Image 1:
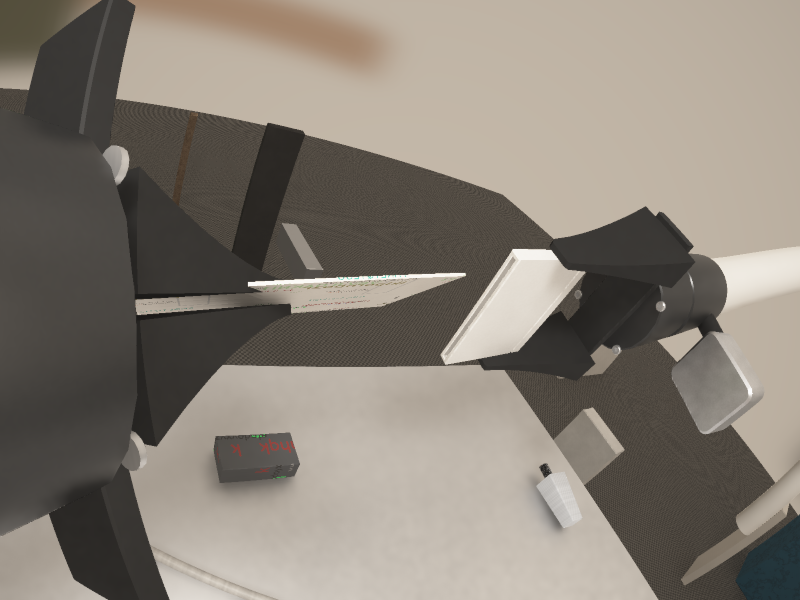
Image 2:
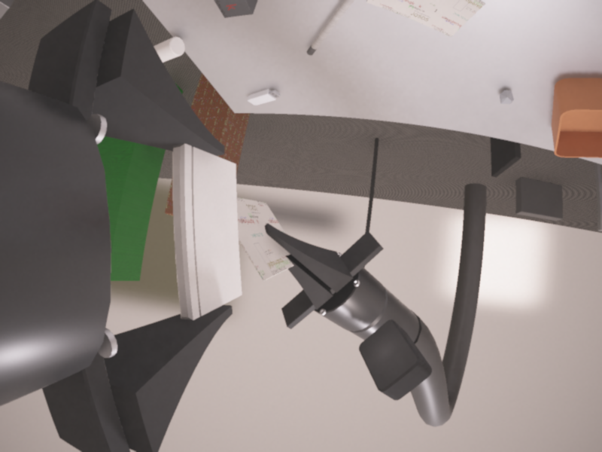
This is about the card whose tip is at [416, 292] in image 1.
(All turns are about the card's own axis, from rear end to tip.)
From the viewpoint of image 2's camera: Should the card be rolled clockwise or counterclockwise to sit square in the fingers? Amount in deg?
9° counterclockwise
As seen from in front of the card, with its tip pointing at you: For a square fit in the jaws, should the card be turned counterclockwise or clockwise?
counterclockwise
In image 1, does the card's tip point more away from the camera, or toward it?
away
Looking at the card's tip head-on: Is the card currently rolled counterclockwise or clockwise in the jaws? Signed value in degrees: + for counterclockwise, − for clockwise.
-9
